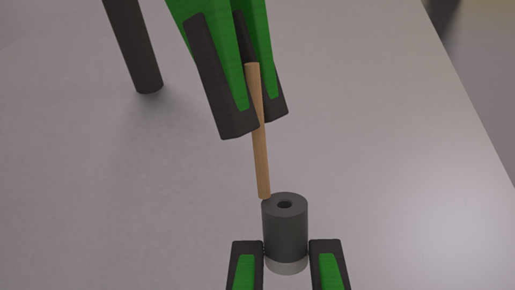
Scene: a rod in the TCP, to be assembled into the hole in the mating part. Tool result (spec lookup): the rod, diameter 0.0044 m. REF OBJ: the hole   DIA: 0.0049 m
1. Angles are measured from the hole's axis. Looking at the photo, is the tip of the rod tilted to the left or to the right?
To the right.
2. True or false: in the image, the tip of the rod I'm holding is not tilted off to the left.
True
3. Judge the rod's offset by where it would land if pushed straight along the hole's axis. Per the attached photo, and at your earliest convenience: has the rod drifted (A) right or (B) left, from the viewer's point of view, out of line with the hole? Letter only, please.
B
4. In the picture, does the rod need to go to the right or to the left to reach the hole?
It needs to go to the right.
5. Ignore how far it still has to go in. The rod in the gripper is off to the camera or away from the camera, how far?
Away from the camera, 4.1 mm.
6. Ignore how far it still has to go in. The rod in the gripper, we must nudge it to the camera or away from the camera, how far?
To the camera, 4.1 mm.
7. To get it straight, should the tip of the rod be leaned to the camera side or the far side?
Lean it 2° to the camera side.
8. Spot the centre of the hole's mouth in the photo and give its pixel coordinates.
(284, 203)
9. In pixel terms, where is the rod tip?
(264, 195)
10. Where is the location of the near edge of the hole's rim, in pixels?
(284, 207)
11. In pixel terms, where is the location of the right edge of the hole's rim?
(291, 203)
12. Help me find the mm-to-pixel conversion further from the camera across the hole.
1.6
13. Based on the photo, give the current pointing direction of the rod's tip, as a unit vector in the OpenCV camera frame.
[0.09, 0.91, 0.40]
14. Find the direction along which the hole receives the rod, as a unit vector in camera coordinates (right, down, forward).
[0.06, 0.93, 0.37]
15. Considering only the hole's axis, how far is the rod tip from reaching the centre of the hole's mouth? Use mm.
0.9 mm
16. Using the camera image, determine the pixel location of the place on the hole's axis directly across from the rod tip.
(284, 201)
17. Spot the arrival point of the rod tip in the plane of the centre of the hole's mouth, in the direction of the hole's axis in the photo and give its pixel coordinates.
(264, 198)
